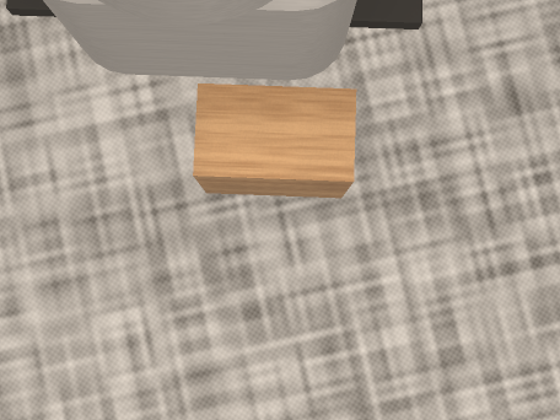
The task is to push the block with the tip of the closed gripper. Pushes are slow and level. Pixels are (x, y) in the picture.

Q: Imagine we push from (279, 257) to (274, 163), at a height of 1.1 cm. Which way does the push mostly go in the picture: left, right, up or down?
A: up

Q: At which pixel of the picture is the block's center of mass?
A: (275, 145)

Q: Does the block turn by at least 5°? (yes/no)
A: no
